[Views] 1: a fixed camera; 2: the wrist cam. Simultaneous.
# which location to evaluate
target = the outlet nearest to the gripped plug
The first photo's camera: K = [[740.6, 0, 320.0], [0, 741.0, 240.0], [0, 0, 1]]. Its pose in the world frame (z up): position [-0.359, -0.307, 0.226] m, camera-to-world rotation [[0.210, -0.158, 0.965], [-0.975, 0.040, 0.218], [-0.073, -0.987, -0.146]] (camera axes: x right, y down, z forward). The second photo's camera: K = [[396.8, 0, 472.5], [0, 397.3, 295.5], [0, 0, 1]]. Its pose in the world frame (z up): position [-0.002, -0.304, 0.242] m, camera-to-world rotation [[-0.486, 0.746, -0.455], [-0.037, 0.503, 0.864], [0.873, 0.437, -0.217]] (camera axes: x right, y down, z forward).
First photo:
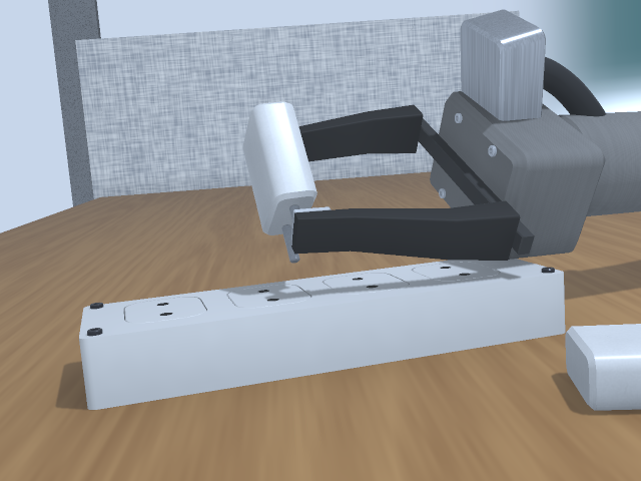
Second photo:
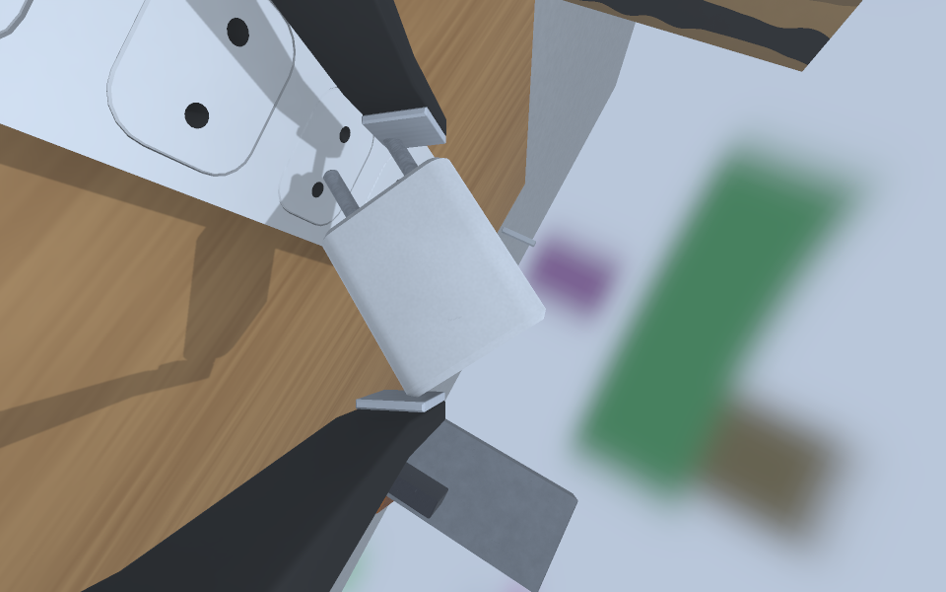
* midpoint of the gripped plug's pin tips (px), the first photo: [299, 252]
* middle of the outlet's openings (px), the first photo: [268, 295]
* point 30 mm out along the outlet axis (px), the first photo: [262, 224]
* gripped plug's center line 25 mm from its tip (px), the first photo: [285, 199]
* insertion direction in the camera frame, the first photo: [0.07, 0.99, 0.15]
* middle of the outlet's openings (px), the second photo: [331, 162]
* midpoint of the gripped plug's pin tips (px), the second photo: [358, 153]
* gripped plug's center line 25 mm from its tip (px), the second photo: [404, 230]
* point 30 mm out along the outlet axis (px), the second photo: [412, 199]
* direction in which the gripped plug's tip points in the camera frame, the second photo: [-0.52, -0.84, 0.14]
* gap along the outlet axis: 17 mm
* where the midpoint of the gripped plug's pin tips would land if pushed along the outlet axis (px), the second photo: [308, 131]
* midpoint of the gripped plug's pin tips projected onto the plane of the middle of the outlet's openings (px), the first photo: [302, 292]
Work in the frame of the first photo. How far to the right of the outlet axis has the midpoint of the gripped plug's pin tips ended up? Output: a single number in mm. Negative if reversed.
14
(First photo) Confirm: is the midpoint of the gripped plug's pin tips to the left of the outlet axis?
no
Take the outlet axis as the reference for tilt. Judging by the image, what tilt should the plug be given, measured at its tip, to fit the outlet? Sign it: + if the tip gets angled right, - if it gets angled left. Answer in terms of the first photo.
-9°
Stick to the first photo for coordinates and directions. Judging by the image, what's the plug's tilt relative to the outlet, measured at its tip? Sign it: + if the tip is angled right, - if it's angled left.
9°
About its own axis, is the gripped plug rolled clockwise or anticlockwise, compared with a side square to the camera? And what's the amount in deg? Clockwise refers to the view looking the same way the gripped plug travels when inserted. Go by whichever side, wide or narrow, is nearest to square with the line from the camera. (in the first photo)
16 degrees anticlockwise
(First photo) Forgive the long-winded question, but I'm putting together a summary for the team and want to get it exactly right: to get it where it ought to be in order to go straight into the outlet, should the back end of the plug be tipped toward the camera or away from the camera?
Toward
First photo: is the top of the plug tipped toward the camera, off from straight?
no
